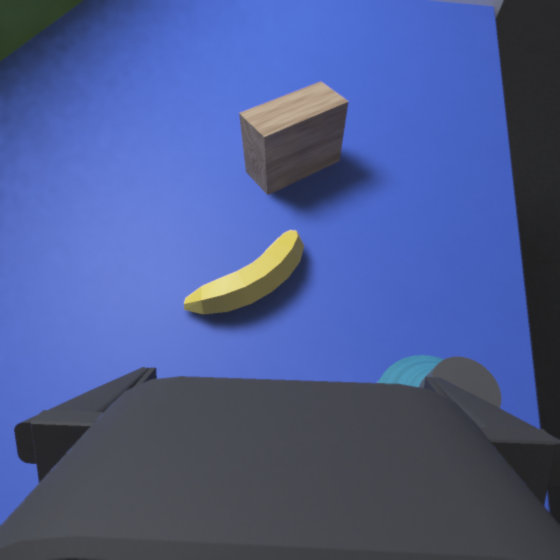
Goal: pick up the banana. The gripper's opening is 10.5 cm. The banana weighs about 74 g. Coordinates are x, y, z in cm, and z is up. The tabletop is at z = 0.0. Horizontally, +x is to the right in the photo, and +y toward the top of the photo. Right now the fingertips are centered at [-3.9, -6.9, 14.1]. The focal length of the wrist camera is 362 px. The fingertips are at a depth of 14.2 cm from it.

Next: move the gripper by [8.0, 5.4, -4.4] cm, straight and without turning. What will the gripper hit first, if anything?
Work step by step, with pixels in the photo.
Path of the gripper's tip: [289, 377] to [426, 309]
Height above the table: 14.1 cm to 9.7 cm
After 2.7 cm, a finger hits the bottle at [460, 362].
Answer: The bottle

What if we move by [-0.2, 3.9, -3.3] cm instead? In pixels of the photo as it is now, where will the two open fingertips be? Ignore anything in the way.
[184, 320] and [383, 326]

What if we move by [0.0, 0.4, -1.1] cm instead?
[166, 372] and [413, 380]

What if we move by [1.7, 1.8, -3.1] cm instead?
[216, 357] and [430, 364]

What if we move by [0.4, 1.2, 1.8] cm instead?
[158, 323] and [442, 332]
